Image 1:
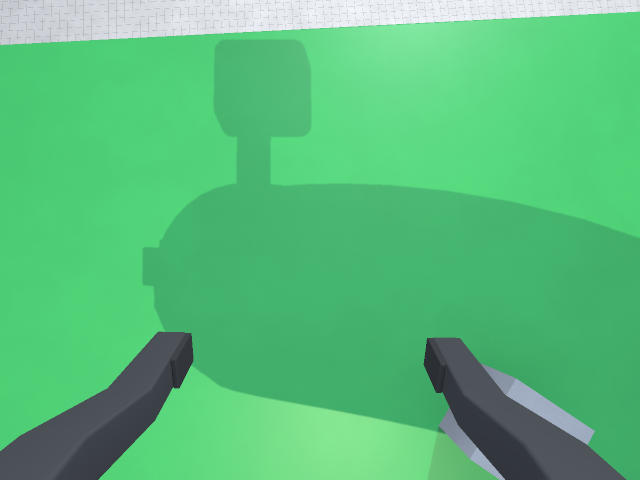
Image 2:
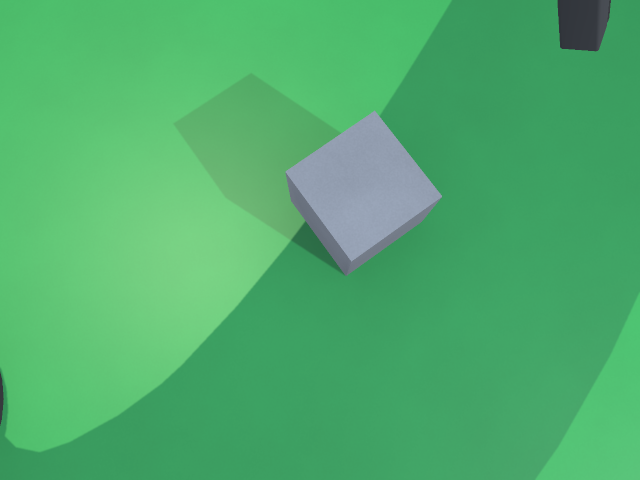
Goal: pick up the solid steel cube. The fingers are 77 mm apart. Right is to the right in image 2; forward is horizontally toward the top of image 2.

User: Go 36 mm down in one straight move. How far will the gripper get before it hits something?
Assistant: All the way
